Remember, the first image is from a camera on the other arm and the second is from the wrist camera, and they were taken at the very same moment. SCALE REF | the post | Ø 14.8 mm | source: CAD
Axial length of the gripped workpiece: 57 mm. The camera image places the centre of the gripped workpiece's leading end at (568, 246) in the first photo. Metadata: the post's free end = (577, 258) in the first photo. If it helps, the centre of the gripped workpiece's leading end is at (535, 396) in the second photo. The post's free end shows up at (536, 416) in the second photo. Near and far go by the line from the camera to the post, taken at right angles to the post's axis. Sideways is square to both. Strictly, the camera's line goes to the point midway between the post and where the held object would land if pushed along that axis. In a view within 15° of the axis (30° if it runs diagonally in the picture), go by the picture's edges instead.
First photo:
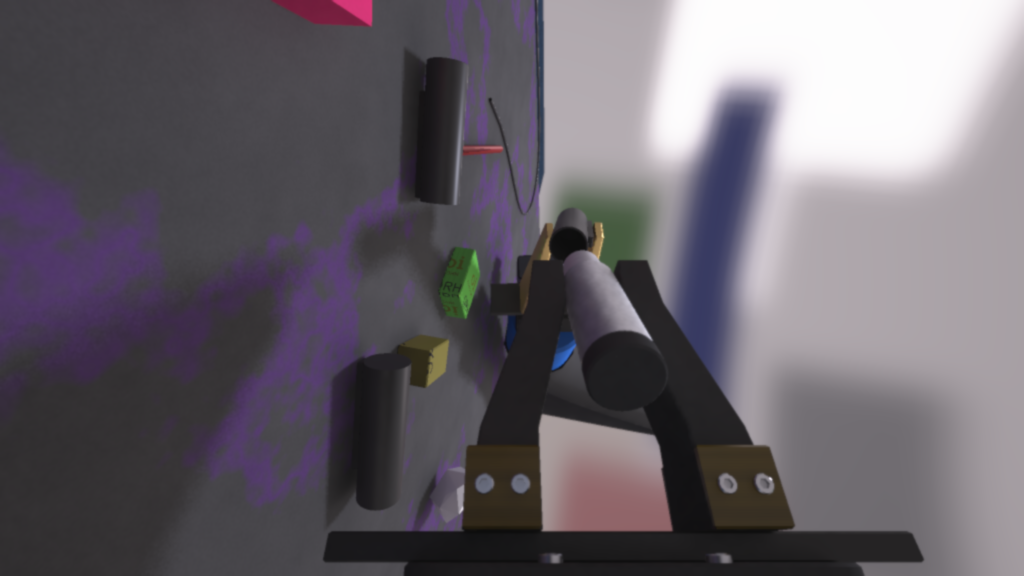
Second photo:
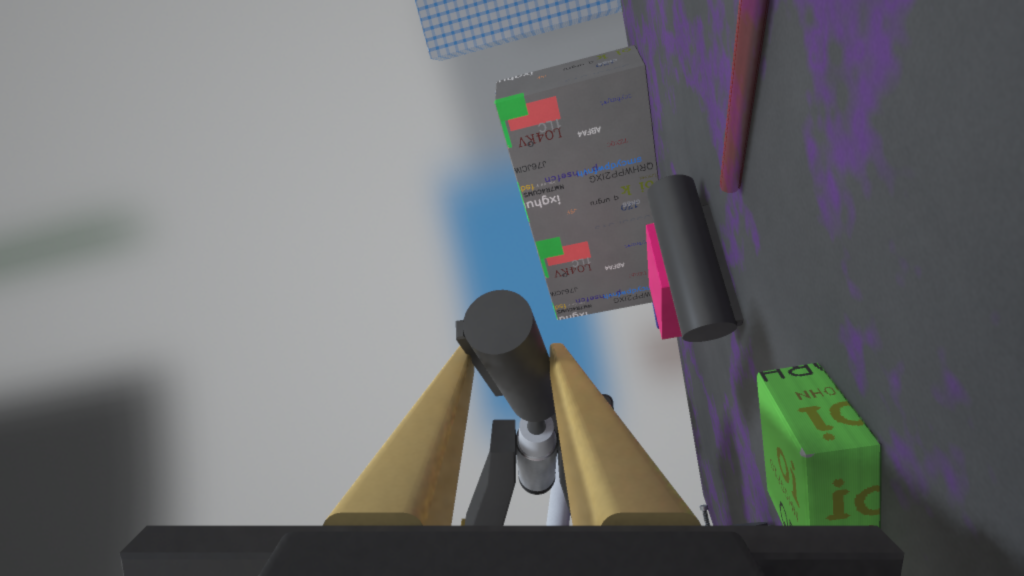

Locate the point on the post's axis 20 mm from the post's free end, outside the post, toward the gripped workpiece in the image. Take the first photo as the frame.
(570, 242)
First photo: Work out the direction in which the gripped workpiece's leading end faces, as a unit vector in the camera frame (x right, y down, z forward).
[-0.16, 0.31, -0.94]
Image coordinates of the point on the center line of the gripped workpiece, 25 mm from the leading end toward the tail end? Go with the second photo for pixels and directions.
(521, 368)
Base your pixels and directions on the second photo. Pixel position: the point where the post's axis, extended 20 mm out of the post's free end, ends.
(536, 393)
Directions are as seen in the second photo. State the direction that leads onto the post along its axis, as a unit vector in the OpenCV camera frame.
[0.04, 0.57, 0.82]
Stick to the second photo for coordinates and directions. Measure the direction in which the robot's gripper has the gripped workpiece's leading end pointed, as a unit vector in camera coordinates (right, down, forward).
[0.20, 0.48, 0.85]
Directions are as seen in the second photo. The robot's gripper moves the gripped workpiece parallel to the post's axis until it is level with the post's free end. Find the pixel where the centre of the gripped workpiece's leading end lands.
(536, 427)
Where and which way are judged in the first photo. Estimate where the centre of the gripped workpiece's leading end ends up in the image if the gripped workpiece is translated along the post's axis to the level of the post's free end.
(577, 269)
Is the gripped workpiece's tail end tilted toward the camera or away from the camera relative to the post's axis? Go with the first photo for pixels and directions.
away
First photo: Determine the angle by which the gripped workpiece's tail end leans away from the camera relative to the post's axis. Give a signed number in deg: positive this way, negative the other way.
8.5
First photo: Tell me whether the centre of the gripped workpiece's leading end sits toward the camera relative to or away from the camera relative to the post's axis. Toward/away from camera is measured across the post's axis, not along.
away
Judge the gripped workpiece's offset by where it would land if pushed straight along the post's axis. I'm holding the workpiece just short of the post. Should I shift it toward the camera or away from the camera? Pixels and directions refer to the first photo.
I should shift it toward the camera.
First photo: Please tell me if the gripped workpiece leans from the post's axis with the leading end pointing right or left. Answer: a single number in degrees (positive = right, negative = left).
-6.4
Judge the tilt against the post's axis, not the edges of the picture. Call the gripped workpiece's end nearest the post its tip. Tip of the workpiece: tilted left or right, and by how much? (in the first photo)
Left by 6.4°
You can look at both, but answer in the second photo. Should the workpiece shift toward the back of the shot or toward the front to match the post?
Toward the back
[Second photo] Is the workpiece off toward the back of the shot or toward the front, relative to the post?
Toward the front
